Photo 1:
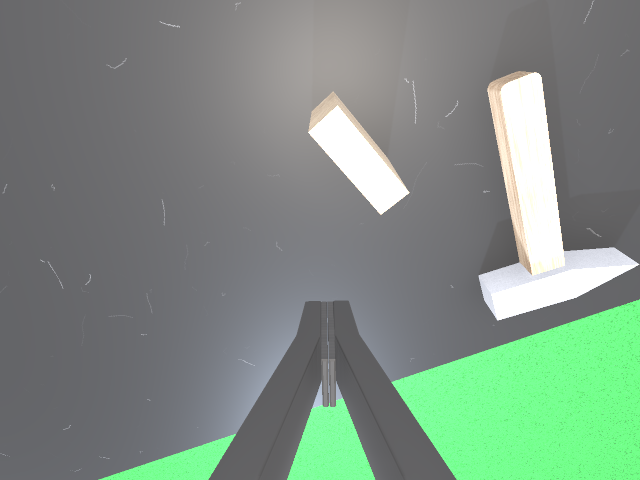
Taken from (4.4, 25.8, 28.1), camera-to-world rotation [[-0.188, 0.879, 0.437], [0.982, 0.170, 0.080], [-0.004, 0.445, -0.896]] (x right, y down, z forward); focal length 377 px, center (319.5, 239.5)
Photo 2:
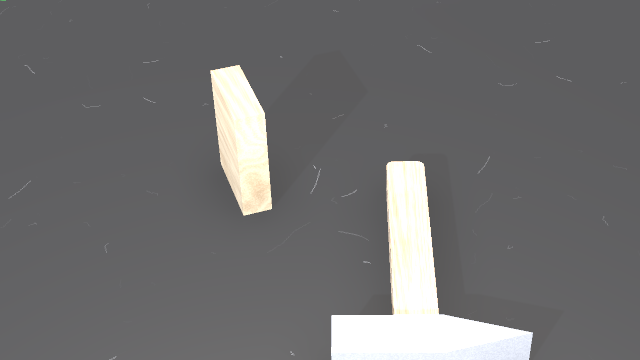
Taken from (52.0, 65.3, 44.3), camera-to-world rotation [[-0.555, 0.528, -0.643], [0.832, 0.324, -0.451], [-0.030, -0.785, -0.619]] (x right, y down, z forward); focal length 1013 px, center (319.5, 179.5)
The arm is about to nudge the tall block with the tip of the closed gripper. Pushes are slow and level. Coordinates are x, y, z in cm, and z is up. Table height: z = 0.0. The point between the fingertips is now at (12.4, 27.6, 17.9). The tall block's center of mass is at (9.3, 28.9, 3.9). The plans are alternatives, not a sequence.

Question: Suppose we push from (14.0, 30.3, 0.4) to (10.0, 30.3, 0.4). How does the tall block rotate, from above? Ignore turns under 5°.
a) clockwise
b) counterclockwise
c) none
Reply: b

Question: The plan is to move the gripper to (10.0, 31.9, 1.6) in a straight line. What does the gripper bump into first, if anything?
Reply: The tall block

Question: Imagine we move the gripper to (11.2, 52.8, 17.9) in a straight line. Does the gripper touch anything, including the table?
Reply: No

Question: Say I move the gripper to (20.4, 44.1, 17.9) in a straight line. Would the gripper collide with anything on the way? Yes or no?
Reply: No
